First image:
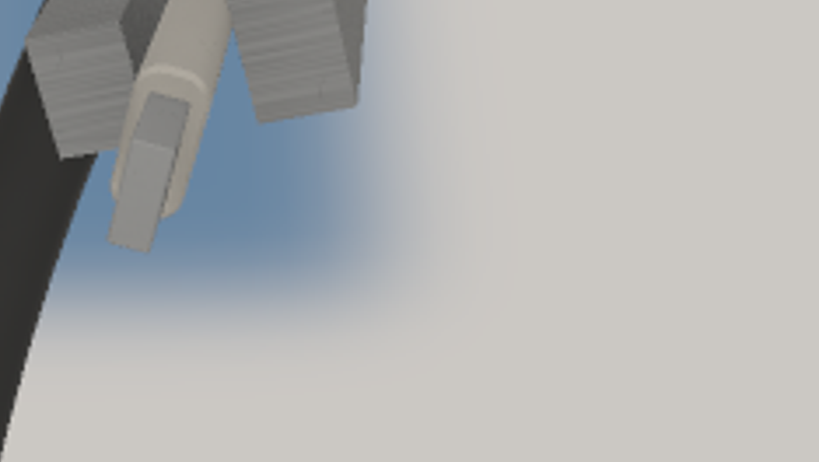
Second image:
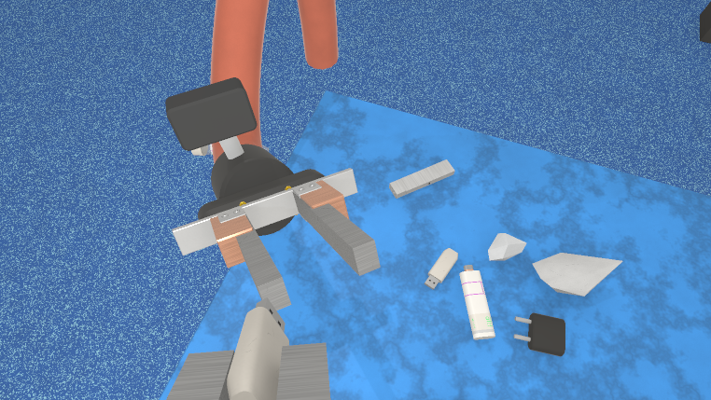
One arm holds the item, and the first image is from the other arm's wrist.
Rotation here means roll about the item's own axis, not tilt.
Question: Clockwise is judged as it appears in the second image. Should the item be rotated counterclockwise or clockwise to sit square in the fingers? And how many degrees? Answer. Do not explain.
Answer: clockwise, 27.4 deg
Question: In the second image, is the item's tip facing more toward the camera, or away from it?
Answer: away
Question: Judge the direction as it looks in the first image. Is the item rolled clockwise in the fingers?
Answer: yes
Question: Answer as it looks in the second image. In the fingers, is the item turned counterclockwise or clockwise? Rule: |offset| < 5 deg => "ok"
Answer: counterclockwise
